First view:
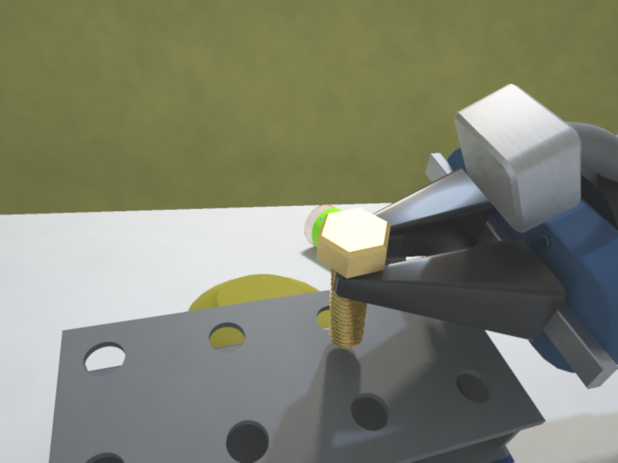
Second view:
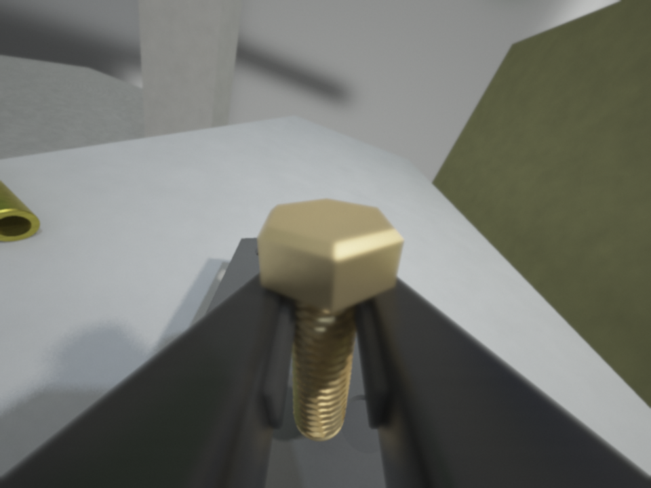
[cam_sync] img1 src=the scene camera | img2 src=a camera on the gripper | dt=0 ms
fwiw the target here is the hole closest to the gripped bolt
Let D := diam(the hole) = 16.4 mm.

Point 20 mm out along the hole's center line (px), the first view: [340, 292]
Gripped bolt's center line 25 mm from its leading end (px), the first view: [348, 298]
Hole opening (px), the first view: [333, 318]
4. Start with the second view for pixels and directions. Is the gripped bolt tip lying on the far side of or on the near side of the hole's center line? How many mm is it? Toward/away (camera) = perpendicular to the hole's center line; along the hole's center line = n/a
2 mm to the near side
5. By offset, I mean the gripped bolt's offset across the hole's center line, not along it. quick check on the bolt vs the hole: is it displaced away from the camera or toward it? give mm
toward the camera, 2 mm
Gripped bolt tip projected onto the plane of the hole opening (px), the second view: [320, 423]
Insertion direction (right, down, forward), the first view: [-0.13, 0.73, 0.67]
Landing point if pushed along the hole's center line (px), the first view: [342, 344]
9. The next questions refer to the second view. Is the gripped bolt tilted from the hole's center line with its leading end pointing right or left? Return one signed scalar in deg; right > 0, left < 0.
-3
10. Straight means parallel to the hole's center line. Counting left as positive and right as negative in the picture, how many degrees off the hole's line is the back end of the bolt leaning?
-3°
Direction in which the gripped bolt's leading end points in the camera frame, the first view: [0.00, 0.76, 0.65]
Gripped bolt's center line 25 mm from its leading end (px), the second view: [322, 356]
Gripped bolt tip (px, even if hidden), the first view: [345, 335]
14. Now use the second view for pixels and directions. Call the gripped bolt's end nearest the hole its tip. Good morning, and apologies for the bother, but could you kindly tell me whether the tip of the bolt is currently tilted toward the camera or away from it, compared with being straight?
Toward
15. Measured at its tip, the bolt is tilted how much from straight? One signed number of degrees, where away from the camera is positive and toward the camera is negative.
-7°
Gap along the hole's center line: 7 mm
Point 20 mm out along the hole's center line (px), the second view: [370, 389]
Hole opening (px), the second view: [365, 421]
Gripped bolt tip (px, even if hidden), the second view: [319, 413]
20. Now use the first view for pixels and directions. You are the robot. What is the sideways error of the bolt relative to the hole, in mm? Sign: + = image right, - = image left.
+8 mm
